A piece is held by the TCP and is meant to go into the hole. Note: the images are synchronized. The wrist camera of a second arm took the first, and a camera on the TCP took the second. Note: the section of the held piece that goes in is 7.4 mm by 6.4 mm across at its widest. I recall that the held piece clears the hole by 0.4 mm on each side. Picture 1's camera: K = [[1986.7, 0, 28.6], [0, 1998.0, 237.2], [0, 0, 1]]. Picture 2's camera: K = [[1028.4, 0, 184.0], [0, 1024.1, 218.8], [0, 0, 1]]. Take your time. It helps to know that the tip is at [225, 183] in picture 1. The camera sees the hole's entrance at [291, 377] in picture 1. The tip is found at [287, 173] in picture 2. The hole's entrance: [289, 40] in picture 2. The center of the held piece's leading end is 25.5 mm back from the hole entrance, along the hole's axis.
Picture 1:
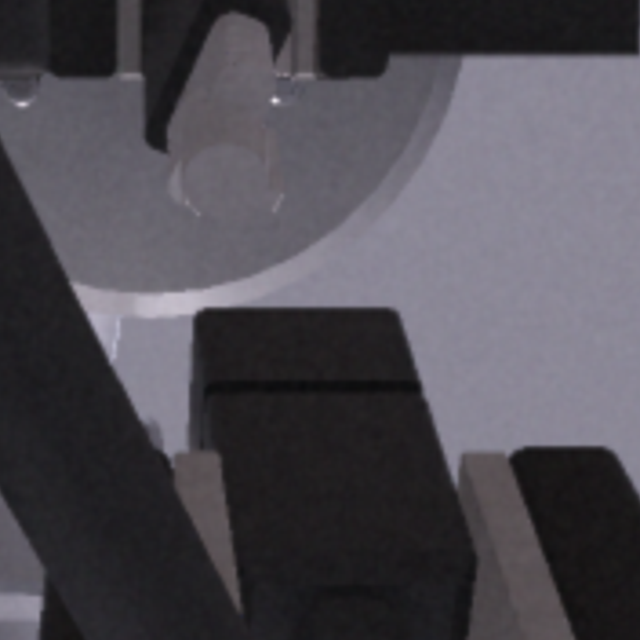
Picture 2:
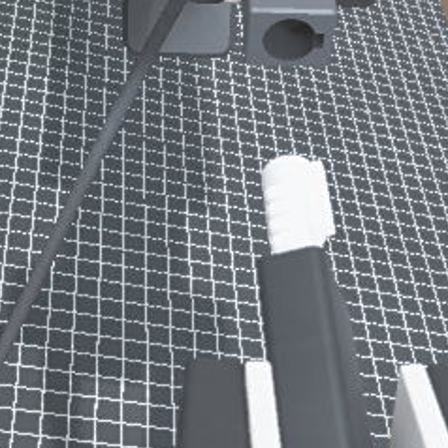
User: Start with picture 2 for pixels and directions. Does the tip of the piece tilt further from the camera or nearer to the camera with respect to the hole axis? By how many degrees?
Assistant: nearer, 1°
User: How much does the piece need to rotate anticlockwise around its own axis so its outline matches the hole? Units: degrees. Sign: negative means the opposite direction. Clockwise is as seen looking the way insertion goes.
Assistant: -21
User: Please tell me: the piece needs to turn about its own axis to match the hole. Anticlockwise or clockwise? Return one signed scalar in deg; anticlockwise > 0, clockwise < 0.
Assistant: -21
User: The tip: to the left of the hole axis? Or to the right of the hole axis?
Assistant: left
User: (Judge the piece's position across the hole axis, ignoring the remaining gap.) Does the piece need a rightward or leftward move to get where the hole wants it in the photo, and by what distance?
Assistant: Rightward, 1.6 mm
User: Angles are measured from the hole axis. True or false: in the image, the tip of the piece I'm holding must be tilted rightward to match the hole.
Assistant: True
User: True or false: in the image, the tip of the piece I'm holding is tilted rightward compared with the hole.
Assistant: False
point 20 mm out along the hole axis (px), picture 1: [256, 217]
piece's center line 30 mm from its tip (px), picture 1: [211, 19]
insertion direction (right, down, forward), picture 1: [0.00, 0.47, -0.88]
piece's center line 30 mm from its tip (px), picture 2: [318, 389]
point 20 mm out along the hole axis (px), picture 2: [298, 142]
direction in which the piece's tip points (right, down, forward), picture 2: [-0.04, -0.75, 0.66]
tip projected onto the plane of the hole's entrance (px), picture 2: [277, 38]
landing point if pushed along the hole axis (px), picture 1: [263, 380]
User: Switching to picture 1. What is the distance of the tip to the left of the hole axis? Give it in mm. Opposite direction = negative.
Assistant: 1.6
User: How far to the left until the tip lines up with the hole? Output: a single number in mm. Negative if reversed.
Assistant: -1.6
